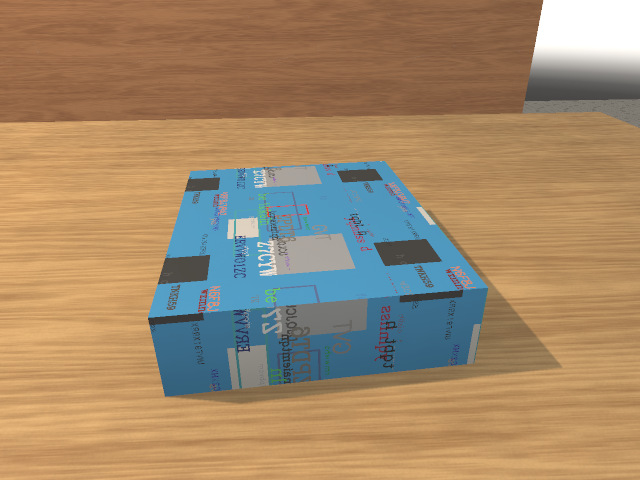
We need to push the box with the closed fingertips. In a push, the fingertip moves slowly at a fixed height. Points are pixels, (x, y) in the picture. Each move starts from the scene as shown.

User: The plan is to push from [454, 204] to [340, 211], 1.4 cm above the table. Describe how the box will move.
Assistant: It slides, and turns counterclockwise by about 15° (seen from above).

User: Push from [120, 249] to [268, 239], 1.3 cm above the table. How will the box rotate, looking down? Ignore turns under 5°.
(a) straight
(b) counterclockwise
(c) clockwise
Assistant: c

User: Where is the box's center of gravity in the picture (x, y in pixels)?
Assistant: [303, 247]

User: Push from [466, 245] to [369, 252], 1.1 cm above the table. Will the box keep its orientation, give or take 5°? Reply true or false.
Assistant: true

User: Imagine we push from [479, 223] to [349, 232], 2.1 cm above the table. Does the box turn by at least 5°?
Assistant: No.

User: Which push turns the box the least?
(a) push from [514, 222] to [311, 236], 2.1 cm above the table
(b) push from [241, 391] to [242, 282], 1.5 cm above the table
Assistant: (a)

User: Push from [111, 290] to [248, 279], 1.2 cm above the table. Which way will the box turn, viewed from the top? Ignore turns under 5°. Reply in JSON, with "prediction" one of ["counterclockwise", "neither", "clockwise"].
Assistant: {"prediction": "counterclockwise"}

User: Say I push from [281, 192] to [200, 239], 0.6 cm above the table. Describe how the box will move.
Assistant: It slides, and turns counterclockwise by about 25° (seen from above).

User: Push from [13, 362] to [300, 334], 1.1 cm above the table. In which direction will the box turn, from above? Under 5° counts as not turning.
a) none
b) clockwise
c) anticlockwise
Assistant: c
